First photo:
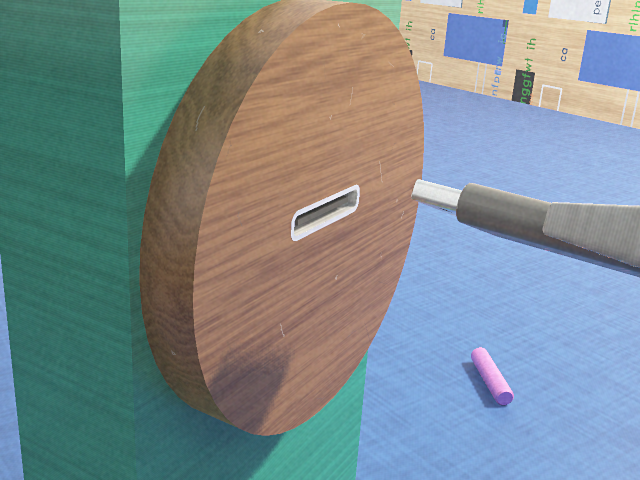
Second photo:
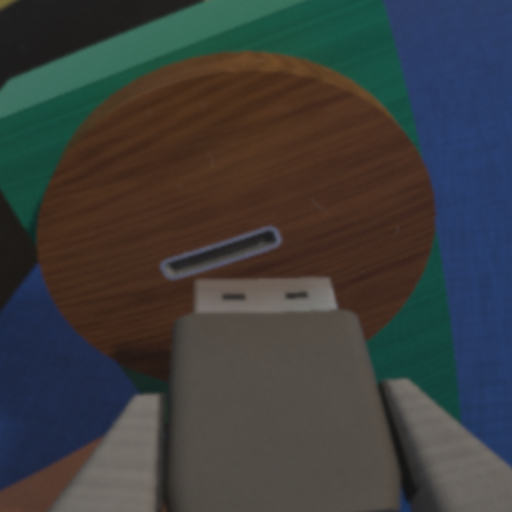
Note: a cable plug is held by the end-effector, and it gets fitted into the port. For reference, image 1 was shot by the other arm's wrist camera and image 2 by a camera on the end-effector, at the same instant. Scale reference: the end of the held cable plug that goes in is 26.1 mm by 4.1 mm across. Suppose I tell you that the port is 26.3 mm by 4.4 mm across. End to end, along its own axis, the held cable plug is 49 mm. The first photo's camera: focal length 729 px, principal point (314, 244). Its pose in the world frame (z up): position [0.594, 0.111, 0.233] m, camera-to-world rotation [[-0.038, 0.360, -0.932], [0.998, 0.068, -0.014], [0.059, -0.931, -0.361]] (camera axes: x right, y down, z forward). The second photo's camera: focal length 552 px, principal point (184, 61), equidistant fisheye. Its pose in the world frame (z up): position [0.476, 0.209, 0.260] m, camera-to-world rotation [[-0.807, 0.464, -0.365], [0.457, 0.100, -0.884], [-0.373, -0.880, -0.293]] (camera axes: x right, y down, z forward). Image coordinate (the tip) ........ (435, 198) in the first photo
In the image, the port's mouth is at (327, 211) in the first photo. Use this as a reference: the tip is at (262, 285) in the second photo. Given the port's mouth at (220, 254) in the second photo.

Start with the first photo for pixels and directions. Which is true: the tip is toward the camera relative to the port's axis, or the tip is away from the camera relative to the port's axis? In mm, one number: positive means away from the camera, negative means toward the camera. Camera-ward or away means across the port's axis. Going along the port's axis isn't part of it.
6.9

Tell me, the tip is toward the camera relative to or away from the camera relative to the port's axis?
away

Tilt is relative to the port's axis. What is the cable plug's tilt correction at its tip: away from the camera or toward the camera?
The tip needs 2° toward the camera.

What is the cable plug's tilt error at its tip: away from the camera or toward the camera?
The tip is off by 2° away from the camera.

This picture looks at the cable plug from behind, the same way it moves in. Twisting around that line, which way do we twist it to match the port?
Counterclockwise.

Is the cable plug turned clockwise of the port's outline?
Yes.

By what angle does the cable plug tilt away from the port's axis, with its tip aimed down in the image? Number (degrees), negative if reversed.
-2

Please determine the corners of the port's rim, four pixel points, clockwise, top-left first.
(294, 217), (357, 188), (356, 206), (293, 237)

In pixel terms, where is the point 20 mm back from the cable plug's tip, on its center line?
(528, 223)

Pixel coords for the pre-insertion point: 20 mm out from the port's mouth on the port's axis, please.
(412, 232)

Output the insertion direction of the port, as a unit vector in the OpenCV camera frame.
[-0.85, -0.24, 0.47]

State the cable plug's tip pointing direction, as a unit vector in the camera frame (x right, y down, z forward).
[-0.82, -0.28, 0.50]

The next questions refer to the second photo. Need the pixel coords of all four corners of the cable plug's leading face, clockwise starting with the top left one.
(193, 278), (330, 275), (327, 291), (193, 293)

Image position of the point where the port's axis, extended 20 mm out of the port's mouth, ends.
(225, 315)

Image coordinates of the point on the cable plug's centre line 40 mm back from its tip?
(282, 473)

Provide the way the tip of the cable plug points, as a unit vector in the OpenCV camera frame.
[0.03, -0.36, 0.93]

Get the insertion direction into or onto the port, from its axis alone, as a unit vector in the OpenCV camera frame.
[0.00, -0.32, 0.95]

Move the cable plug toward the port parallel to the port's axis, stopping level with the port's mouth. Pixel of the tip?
(251, 224)

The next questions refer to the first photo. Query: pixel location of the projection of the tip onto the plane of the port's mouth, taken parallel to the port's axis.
(350, 179)
